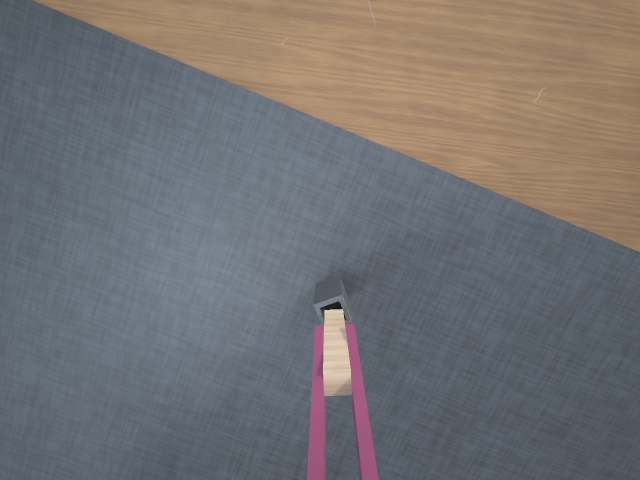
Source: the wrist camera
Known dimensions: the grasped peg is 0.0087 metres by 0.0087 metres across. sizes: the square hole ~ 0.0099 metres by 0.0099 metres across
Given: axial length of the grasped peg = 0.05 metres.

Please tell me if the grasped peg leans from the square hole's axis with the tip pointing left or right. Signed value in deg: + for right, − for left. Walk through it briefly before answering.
Tip at (334, 318)
30 mm back along its center line: (335, 350)
If it were straight, that would be at (335, 350)
The difference has a component of 0.0 px right
At about 2.63 px/mm, that's 0.0 / 2.63 = 0.0 mm
Its tail end leans asin(0.0 / 30) = 0° that way
Final answer: 0
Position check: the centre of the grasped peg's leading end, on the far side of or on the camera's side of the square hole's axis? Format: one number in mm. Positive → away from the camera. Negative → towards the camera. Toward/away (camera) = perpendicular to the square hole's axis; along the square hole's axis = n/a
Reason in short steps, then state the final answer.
Tip at (334, 318), square hole at (333, 313)
Gap along the axis ≈ 1.8 mm
Pushed straight in, it lands at (334, 316)
Its miss has a component of 2.8 px away from the camera
Scale that way ≈ 1.96 px/mm
Offset = 2.8 / 1.96 = 1.4 mm
Final answer: 1.4
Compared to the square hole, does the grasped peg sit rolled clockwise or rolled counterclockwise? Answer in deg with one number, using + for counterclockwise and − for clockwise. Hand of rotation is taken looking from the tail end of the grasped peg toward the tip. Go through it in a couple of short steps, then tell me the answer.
Across its tip, its midline runs from (325, 318) to (343, 317)
Matched to the square hole, that would run from (325, 321) to (342, 315)
So it's rolled about 17° clockwise
Final answer: -17
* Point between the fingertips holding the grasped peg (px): (335, 336)
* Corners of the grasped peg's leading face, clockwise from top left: (324, 309), (343, 309), (343, 326), (325, 327)
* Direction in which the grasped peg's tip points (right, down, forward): [0.02, -0.16, 0.99]
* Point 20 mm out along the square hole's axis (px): (333, 333)
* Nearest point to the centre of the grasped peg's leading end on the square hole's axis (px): (333, 315)
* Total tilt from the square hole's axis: 0°
